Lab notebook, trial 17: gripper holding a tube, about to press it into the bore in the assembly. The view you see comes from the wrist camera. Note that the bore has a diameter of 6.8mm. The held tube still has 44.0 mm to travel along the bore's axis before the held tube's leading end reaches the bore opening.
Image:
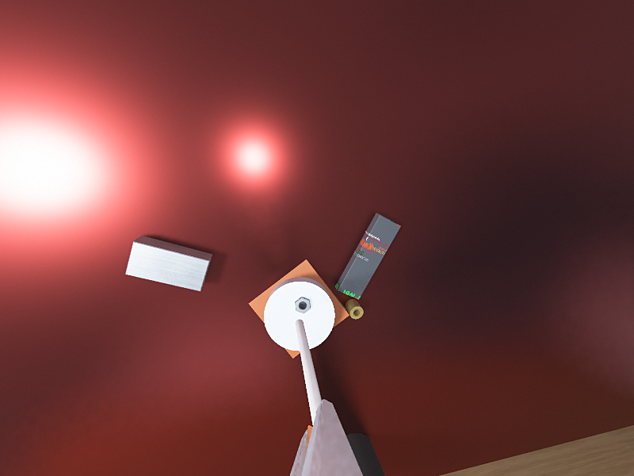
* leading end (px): [299, 322]
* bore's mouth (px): [302, 305]
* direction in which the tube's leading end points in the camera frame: [-0.15, -0.17, 0.97]
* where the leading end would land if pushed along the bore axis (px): [299, 305]
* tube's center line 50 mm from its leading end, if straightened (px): [299, 354]
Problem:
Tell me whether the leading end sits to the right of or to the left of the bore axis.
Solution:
left
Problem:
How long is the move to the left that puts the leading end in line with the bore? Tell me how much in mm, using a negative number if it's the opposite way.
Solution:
-3.1
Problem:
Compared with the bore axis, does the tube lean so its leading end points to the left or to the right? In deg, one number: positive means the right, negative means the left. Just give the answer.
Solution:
-5
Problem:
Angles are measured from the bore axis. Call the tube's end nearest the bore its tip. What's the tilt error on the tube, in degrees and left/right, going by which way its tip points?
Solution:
5° left
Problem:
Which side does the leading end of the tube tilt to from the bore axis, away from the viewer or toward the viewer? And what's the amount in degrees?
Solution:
toward, 6 degrees
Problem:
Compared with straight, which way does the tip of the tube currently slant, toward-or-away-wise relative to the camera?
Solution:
Toward the camera
